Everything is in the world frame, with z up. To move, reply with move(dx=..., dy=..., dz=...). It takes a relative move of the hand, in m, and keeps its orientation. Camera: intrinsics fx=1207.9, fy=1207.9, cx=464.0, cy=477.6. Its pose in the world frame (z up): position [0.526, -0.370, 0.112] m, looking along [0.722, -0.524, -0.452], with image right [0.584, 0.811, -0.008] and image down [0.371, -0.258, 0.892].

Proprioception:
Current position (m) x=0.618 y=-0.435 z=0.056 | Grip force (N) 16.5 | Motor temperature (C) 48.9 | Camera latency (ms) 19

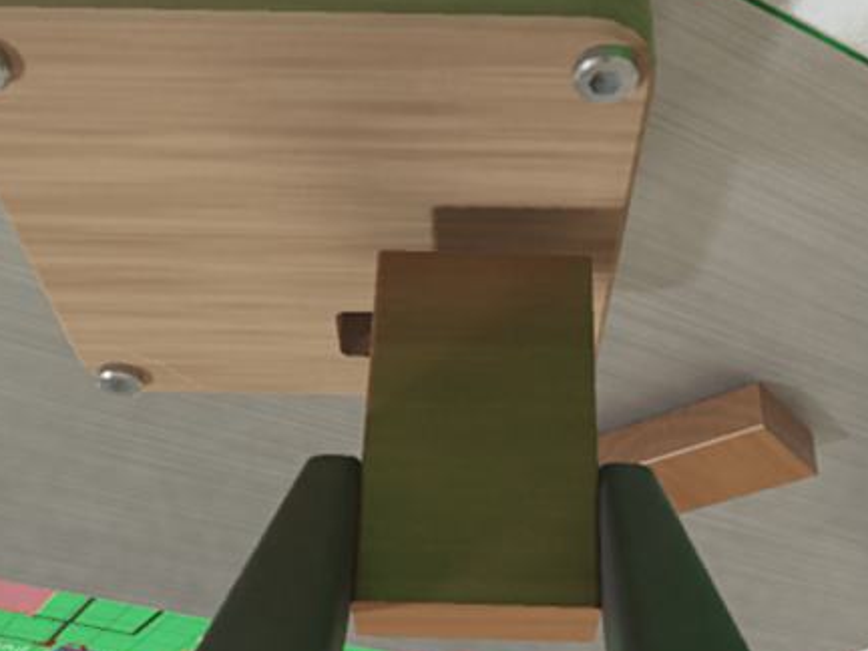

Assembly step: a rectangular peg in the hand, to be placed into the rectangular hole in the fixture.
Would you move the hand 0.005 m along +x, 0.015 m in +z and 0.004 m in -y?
move(dx=0.005, dy=-0.004, dz=0.015)
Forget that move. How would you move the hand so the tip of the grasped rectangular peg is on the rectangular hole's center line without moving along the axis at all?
move(dx=0.015, dy=-0.019, dz=0.000)
